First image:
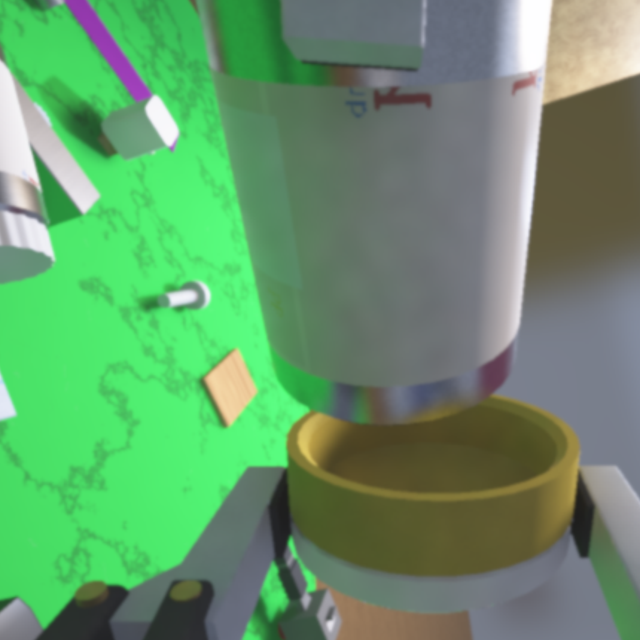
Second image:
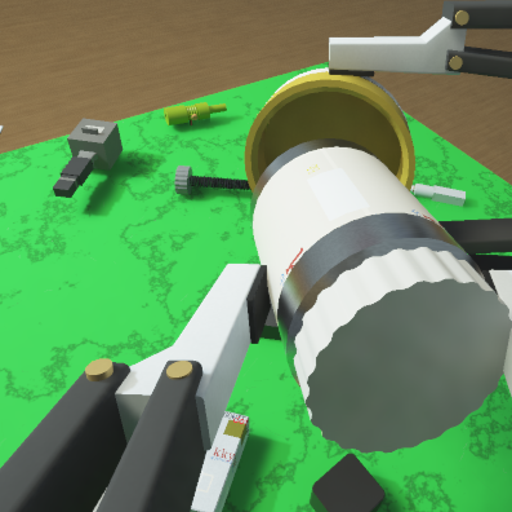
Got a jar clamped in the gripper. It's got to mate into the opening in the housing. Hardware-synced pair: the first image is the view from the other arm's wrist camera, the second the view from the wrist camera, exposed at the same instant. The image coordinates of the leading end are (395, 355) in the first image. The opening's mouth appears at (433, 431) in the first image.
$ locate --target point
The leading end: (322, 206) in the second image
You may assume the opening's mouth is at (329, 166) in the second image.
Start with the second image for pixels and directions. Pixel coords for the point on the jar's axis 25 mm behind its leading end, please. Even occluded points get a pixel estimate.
(342, 242)
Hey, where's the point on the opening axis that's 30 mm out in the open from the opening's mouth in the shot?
(323, 199)
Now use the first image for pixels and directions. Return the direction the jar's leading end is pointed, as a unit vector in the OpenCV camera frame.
[0.00, 0.79, 0.62]
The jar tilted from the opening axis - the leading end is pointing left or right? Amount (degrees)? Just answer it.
1.8° right
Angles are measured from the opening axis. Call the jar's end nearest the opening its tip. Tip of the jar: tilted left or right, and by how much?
Right by 1.8°
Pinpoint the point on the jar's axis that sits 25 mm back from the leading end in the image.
(389, 243)
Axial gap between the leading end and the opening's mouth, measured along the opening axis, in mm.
16.9 mm
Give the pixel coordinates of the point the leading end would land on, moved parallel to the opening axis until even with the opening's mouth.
(395, 428)
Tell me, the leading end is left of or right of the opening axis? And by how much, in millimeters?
8.4 mm left
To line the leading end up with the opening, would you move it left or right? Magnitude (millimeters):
8.4 mm right
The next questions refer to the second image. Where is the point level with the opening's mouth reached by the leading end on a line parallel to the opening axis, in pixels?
(326, 187)
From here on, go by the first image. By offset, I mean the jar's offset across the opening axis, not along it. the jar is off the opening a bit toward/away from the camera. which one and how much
away, 1.1 mm
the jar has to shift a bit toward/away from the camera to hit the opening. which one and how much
toward, 1.1 mm
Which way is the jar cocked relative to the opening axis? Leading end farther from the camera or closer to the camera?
Farther
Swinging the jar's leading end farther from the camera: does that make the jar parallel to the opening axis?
No
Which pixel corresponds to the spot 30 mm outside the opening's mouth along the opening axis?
(436, 295)
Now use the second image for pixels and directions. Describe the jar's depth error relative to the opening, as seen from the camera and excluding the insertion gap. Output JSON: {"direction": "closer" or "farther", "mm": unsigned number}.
{"direction": "farther", "mm": 8.5}
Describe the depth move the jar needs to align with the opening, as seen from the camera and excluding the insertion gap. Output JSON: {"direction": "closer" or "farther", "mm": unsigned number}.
{"direction": "closer", "mm": 8.5}
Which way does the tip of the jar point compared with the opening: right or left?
Left
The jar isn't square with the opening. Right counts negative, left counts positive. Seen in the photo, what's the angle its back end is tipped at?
-19.0°
